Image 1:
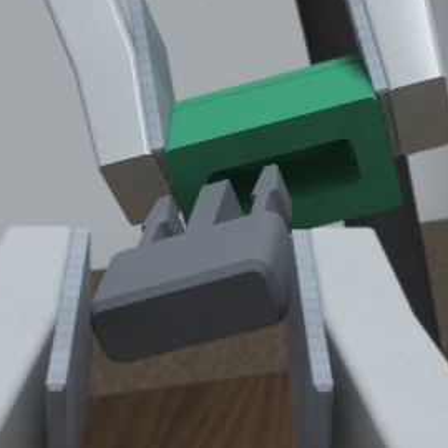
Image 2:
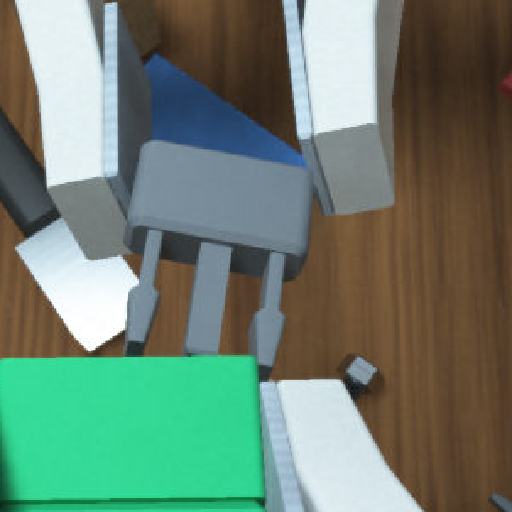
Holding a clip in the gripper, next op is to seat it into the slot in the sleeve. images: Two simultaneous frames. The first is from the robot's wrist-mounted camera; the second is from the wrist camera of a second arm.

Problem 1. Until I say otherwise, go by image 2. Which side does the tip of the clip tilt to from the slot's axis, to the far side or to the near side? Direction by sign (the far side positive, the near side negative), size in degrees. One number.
-2.8

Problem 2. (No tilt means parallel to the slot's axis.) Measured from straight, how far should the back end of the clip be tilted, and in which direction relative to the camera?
2.8°, toward the camera

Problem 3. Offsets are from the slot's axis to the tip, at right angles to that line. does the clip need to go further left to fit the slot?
yes

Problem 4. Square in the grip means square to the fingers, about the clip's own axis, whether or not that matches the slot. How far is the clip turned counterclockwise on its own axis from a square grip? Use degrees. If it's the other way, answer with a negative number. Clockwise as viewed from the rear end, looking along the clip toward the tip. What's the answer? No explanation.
22.6

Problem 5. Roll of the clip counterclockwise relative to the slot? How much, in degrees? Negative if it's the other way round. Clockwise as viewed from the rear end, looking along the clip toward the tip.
5.7

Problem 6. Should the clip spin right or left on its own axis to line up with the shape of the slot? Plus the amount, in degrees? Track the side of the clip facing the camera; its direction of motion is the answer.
left, 5.7°
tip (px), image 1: (223, 200)
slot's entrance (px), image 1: (284, 178)
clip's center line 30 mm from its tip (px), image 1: (186, 311)
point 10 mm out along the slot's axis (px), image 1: (286, 204)
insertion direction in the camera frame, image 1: [0.01, -0.27, 0.96]
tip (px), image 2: (197, 364)
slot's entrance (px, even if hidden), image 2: (127, 386)
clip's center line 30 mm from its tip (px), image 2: (225, 176)
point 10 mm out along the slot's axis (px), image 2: (126, 316)
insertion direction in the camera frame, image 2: [0.02, 0.86, -0.51]
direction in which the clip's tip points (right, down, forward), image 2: [-0.15, 0.83, -0.54]
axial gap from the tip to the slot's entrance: 2.9 mm
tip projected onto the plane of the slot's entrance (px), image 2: (198, 385)
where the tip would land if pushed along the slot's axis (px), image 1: (224, 192)

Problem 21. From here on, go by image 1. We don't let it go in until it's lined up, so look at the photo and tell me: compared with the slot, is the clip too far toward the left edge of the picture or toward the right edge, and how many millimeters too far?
Toward the left edge, 8.8 mm

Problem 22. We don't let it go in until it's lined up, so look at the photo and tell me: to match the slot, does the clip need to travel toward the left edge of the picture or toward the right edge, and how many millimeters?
Toward the right edge, 8.8 mm

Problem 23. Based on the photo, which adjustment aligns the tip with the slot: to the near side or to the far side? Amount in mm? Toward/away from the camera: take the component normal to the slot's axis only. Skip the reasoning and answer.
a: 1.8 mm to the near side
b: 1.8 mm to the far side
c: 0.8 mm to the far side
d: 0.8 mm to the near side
a

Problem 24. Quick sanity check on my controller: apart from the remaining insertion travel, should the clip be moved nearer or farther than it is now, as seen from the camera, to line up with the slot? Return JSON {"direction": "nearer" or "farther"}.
{"direction": "nearer"}

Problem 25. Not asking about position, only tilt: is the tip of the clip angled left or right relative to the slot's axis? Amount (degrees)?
right, 8.8°

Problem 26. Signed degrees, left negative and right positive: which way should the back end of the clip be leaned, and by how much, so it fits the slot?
+8.8°
